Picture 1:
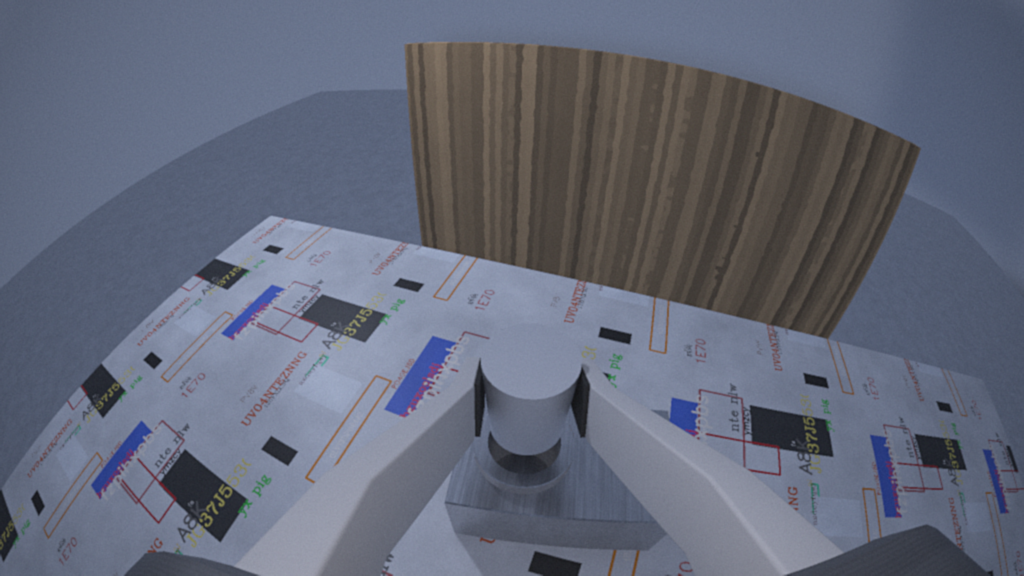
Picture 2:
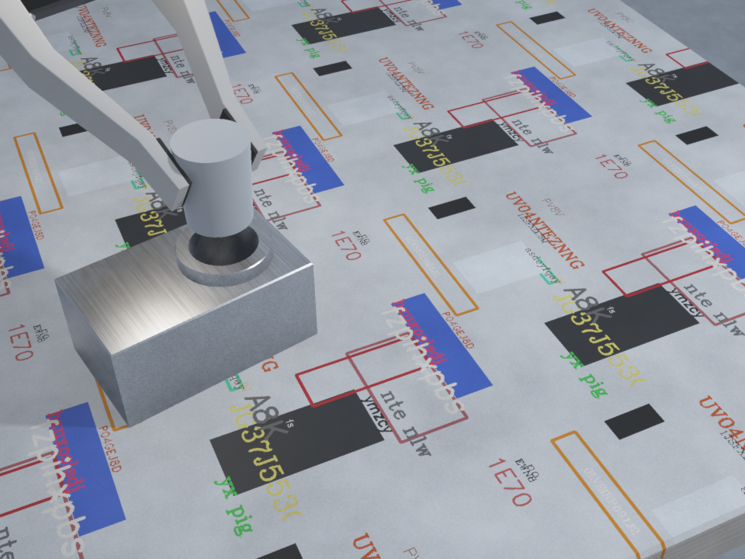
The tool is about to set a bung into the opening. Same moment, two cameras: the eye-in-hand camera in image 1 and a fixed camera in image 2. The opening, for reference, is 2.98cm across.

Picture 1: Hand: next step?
It's lined up and straight, so guide it straight in.
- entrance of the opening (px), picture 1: [524, 441]
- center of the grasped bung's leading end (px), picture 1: [526, 423]
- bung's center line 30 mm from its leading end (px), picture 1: [530, 373]
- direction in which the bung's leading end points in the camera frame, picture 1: [-0.01, 0.78, 0.63]
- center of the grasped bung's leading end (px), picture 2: [219, 216]
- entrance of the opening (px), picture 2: [223, 242]
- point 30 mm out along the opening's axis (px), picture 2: [215, 185]
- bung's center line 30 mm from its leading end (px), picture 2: [212, 156]
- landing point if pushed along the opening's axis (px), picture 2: [223, 243]
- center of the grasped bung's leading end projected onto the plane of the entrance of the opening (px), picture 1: [524, 441]
